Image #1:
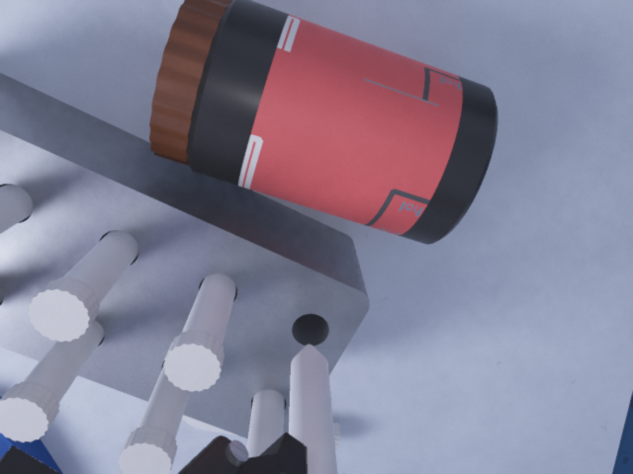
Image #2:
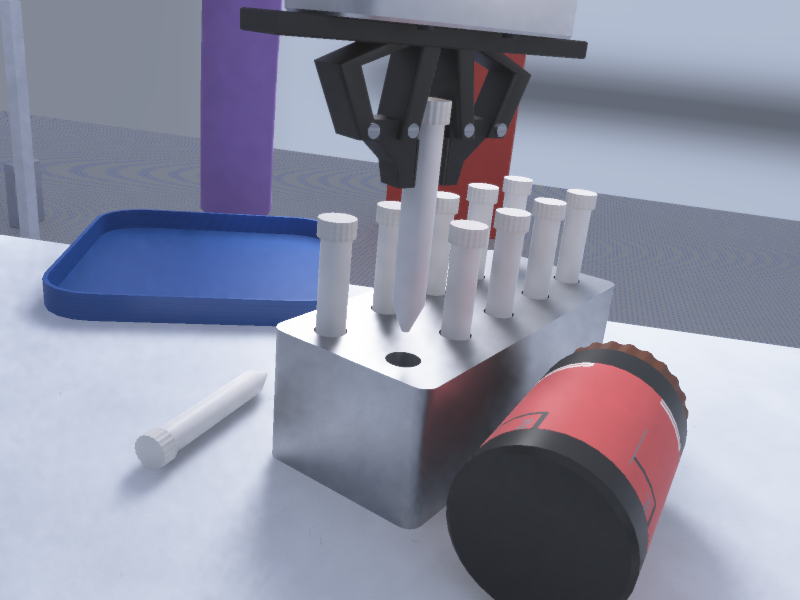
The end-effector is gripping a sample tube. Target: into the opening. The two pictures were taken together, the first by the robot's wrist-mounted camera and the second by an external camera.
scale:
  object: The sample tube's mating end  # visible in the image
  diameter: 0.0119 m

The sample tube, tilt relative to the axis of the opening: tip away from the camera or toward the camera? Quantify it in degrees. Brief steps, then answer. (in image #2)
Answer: Tip at (405, 330)
50 mm back along its center line: (419, 194)
If it were straight, that would be at (419, 194)
The difference has a component of 0.0 px away from the camera
At about 0.63 px/mm, that's 0.0 / 0.63 = 0.0 mm
Its tail end leans asin(0.0 / 50) = 0° that way
=> 0°
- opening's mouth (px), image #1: (310, 330)
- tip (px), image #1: (309, 348)
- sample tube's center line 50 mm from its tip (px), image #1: (312, 459)
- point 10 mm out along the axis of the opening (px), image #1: (311, 345)
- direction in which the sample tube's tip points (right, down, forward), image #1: [-0.03, -0.36, 0.93]
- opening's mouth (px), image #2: (403, 359)
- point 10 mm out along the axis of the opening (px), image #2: (405, 334)
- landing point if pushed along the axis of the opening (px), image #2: (402, 358)
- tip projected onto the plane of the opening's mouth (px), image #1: (308, 331)
